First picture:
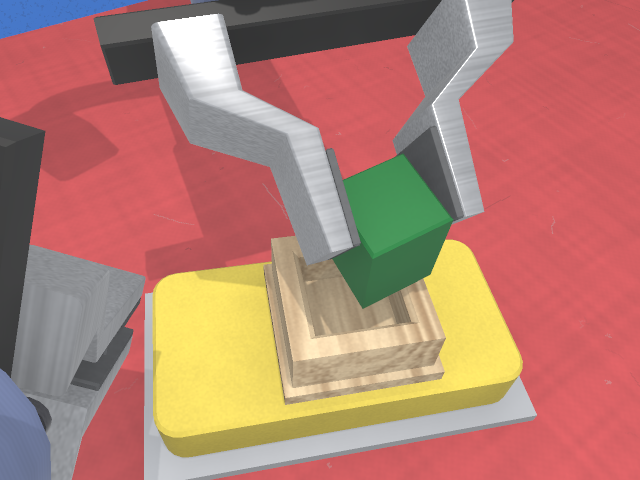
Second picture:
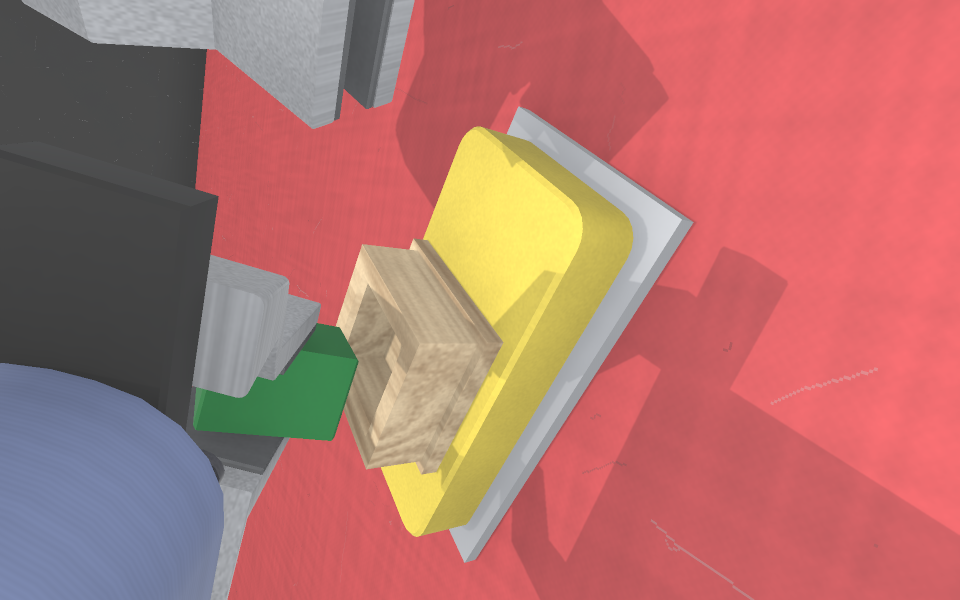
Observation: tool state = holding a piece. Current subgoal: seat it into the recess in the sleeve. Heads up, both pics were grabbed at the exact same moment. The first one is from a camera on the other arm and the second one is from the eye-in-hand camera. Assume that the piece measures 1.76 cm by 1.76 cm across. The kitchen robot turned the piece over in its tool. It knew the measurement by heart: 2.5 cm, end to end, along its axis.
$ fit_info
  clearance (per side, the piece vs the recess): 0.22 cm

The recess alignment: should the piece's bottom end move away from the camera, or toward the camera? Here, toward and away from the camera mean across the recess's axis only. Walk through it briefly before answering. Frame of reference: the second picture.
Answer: The second picture: leading end at (338, 381), recess at (364, 353)
The first picture: leading end at (376, 261), recess at (353, 285)
Let g be the gap along the axis, d the offset away from the second picture's camera, and s the offset downward in the second picture
s ≈ 5.7 mm
In the second picture it looks 5.2 mm out along the axis: 0.92 g + 0.4 d - 0.01 s = 5.2
In the first picture it looks 4.4 mm across the axis (right is positive): 0.9 d + 0.45 s = 4.4
Solving: g = 4.8 mm, d = 2.0 mm
Final answer: toward
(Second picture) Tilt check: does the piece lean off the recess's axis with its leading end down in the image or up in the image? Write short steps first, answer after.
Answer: Leading end at (338, 381)
10 mm back along its center line: (289, 374)
If it were straight, that would be at (289, 383)
The difference has a component of 8.9 px up in the image
At about 5.11 px/mm, that's 8.9 / 5.11 = 1.7 mm
Its back end leans asin(1.7 / 10) = 10° that way, so its leading end points down in the image
Final answer: down
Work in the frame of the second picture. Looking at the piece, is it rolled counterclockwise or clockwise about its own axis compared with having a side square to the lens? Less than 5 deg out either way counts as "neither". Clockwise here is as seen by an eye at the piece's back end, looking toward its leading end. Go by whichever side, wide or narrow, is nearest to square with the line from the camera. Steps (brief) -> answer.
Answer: Across its leading end, its midline runs from (327, 416) to (349, 345)
Square to the camera, that would run from (331, 421) to (345, 342)
So it's rolled about 24° clockwise
Final answer: clockwise
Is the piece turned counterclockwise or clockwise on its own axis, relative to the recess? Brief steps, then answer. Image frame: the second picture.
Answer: Across its leading end, its midline runs from (327, 416) to (349, 345)
Matched to the recess, that would run from (325, 409) to (351, 351)
So it's rolled about 17° counterclockwise
Final answer: counterclockwise
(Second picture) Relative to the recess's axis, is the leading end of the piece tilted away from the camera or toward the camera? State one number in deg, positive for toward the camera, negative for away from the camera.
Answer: 5
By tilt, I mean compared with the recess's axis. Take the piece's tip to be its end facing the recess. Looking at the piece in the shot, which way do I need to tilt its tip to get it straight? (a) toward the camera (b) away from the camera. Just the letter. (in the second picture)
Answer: b
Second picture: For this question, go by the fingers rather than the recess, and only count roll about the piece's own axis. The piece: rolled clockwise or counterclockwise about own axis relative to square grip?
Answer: counterclockwise
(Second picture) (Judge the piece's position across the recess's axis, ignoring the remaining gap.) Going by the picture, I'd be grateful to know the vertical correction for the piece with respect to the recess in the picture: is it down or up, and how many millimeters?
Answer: Up, 5.7 mm
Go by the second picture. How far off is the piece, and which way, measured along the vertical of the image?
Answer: 5.7 mm toward the bottom
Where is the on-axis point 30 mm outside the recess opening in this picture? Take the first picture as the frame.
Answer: (367, 194)
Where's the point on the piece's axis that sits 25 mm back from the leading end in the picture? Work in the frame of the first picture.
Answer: (389, 201)
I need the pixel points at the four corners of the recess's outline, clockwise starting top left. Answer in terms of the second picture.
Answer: (362, 281), (397, 347), (365, 428), (337, 357)
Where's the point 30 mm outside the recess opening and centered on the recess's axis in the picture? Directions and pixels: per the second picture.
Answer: (206, 355)
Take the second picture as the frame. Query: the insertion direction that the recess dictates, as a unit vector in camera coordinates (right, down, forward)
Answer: [0.81, 0.05, 0.59]
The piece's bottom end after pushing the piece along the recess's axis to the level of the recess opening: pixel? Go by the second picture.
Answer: (360, 380)
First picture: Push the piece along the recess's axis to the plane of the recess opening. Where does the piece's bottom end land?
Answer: (373, 273)
